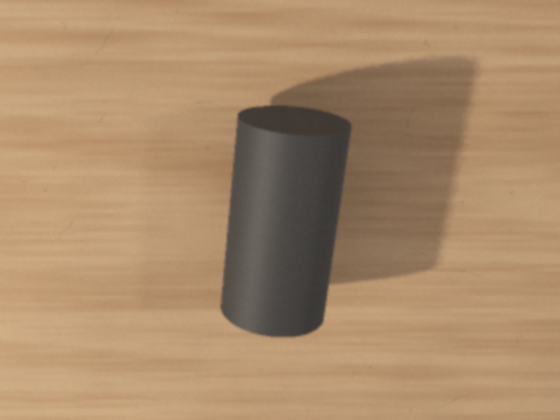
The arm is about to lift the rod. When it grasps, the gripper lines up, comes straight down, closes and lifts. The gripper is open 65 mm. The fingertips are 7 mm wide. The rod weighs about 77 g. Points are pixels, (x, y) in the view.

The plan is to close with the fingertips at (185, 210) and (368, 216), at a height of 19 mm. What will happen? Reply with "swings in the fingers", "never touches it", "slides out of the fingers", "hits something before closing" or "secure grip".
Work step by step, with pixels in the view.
Way in: clear.
The fingers overlap it by 20 mm from their tips.
Width at the pads: 38 mm
Once gripped, the pads press on it head-on.
Weight: about 77 g
Center of mass: (282, 219), 2 mm horizontally from the middle of where it's gripped
The pads can hold that.
Answer: secure grip
